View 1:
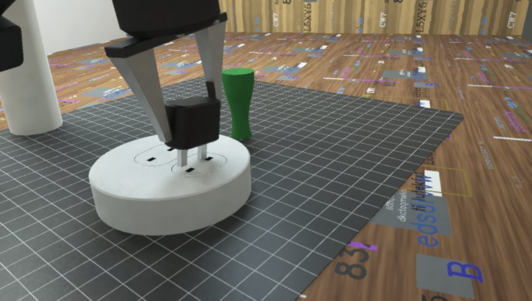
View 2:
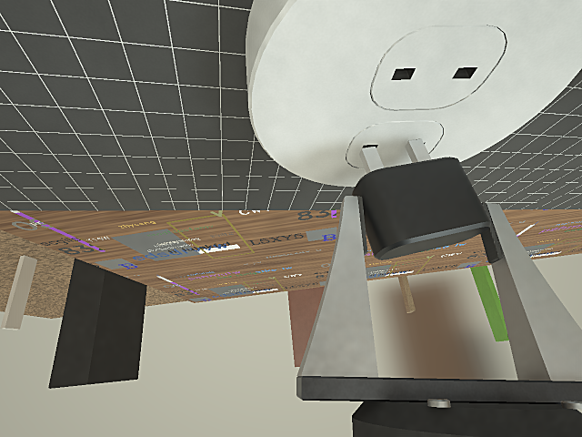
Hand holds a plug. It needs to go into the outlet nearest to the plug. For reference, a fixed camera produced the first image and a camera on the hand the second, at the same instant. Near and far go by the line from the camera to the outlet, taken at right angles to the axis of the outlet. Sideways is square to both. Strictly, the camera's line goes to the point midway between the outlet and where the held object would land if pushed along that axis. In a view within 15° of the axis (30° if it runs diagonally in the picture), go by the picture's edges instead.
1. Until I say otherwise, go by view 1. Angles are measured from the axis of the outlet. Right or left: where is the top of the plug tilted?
right

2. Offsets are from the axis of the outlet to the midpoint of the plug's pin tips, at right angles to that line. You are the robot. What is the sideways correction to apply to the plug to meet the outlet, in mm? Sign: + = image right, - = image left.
+5.3 mm

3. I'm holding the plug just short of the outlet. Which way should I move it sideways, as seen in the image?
Right.

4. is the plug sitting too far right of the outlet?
no

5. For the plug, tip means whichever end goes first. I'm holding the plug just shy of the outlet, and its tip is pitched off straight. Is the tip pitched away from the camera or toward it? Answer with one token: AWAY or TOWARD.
TOWARD
